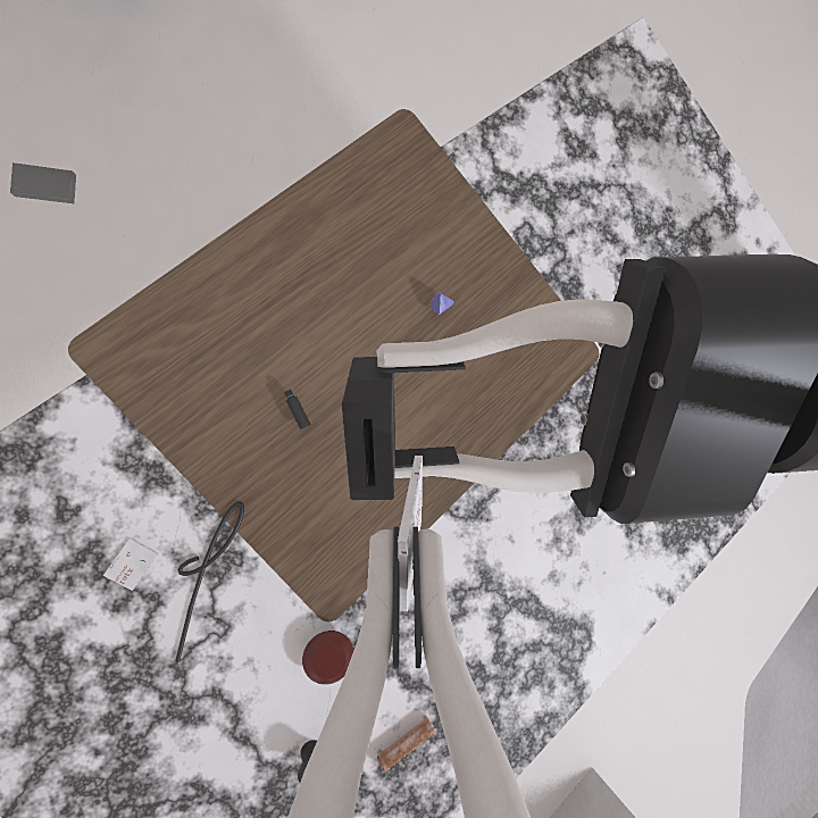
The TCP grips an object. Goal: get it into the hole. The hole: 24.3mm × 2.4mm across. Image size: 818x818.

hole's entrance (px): (369, 454)
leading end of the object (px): (418, 488)
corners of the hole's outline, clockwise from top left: (363, 419), (371, 419), (375, 486), (367, 486)
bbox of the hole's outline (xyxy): [363, 419, 375, 486]
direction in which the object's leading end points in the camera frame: [0.13, -0.49, 0.86]
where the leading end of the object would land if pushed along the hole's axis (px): (417, 475)

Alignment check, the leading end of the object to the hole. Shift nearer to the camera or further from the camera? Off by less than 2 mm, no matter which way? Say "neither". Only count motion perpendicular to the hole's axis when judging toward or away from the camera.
nearer

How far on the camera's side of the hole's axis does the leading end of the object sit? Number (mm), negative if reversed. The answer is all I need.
-7.4

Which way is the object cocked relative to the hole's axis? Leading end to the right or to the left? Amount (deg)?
right, 8°

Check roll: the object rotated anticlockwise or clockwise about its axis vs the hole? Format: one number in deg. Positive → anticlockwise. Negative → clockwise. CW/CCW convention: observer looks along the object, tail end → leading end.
0

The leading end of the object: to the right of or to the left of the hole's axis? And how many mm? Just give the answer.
right, 14.7 mm

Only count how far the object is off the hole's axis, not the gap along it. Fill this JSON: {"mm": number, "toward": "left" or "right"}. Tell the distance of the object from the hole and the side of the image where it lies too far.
{"mm": 14.7, "toward": "right"}

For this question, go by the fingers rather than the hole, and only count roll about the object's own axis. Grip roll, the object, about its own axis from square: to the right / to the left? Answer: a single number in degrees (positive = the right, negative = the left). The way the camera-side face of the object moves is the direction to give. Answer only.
0
